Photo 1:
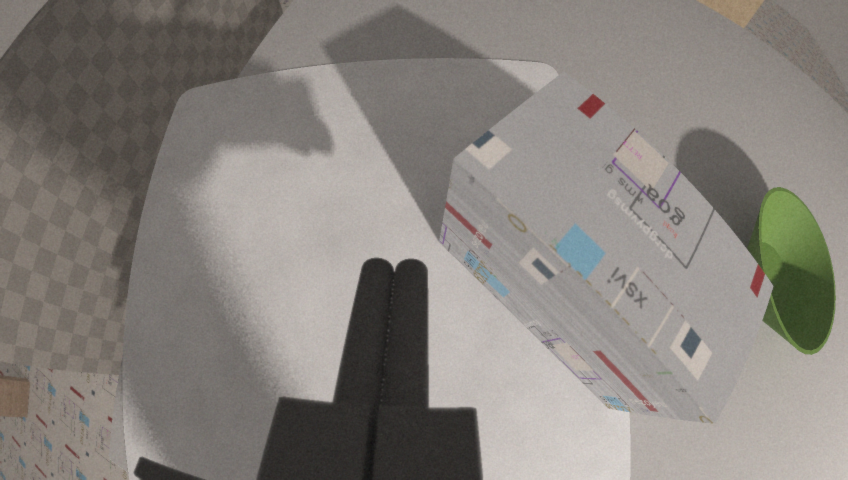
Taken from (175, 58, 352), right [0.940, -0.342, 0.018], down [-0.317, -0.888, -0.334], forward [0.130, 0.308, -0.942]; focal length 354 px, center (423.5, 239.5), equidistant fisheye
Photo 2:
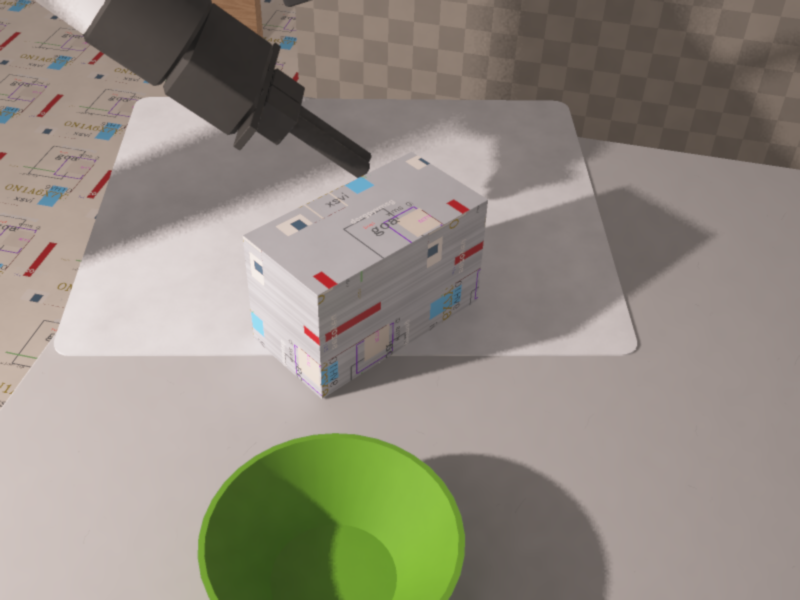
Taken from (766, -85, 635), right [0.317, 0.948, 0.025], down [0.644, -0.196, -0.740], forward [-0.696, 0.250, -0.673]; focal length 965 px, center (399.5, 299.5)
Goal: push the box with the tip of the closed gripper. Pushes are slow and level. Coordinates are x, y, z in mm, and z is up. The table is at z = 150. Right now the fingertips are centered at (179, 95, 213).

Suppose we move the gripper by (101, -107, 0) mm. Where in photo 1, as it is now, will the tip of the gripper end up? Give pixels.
(679, 401)

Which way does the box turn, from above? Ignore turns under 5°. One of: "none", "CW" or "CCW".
CCW
